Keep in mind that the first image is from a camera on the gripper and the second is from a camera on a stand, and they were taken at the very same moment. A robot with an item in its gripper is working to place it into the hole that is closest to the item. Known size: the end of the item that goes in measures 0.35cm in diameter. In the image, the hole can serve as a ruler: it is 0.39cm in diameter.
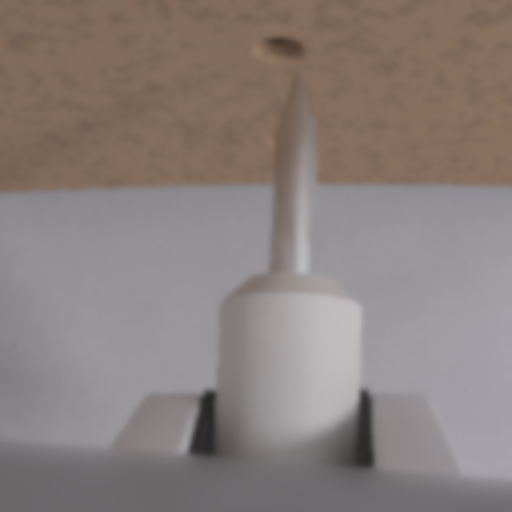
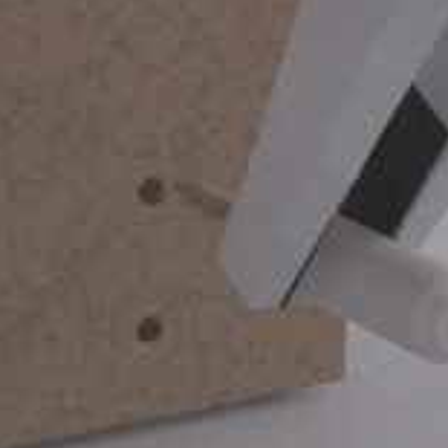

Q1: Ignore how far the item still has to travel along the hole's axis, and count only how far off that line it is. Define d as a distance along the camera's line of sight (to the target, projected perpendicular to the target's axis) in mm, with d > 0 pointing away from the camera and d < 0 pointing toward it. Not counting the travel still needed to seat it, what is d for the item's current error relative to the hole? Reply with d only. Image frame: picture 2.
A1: 1
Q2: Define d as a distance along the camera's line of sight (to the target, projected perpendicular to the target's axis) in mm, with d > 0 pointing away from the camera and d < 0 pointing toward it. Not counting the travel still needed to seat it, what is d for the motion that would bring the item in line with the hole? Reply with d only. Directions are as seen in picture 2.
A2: -1
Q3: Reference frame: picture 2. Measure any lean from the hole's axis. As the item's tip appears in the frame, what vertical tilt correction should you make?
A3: Tip tilted down
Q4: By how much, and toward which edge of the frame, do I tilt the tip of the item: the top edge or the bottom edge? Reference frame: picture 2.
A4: 3° toward the bottom edge
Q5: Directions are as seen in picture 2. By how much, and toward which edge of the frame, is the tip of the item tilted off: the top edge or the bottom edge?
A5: 3° toward the top edge
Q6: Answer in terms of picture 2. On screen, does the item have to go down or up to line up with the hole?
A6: Down
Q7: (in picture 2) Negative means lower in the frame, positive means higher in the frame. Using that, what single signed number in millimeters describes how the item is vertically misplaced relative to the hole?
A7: +2 mm
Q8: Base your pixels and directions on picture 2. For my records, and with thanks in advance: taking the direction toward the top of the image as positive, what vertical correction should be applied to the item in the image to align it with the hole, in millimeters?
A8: -2 mm
